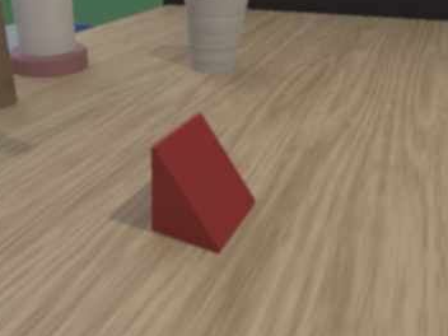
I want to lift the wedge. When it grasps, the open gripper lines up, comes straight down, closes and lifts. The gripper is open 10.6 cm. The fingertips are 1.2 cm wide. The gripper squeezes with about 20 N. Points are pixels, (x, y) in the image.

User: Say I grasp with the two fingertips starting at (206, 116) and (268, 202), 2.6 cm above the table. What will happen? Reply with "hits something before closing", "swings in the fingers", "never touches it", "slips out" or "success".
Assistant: slips out
